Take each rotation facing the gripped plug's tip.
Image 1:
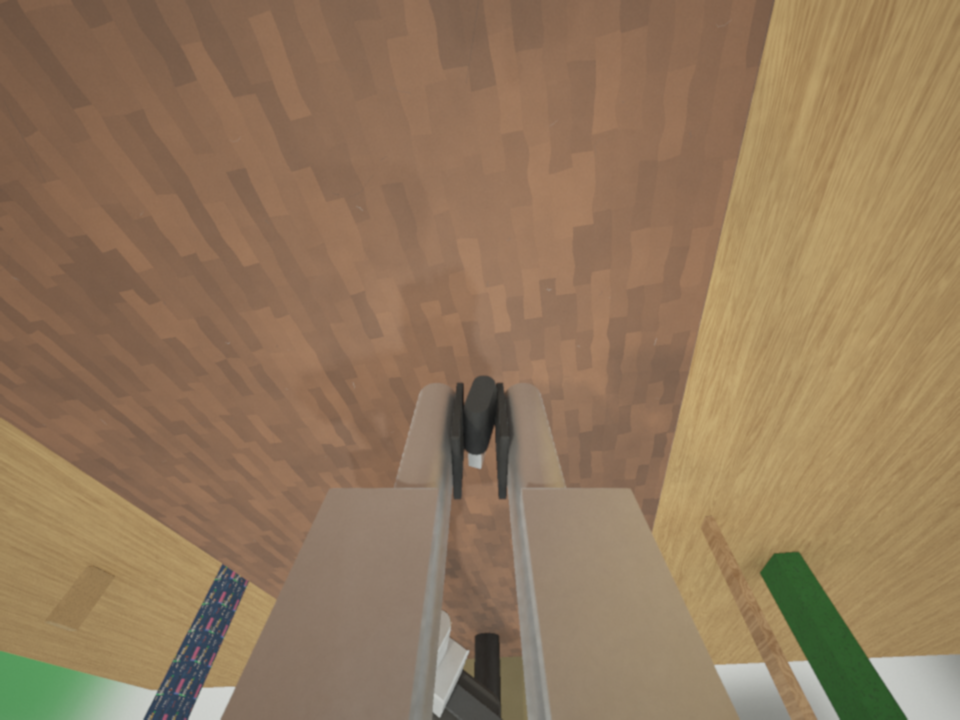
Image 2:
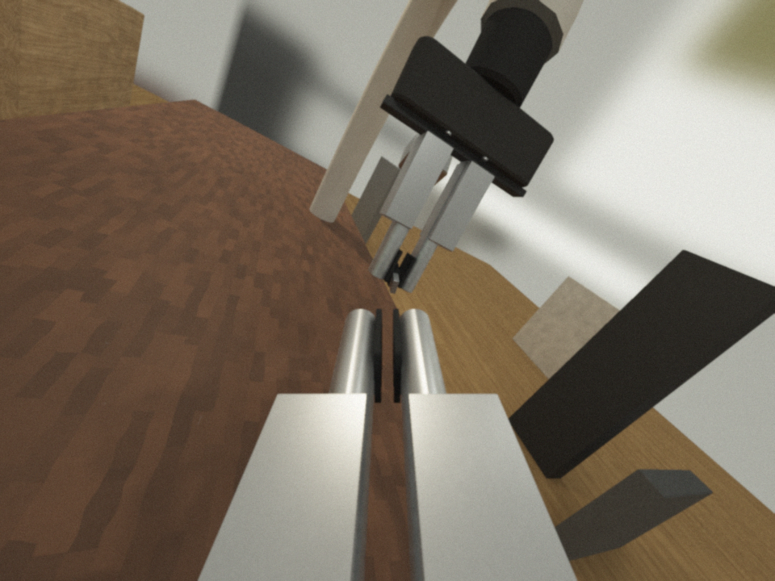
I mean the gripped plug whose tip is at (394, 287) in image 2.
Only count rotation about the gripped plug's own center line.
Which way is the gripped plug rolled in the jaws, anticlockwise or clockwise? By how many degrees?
anticlockwise, 16°
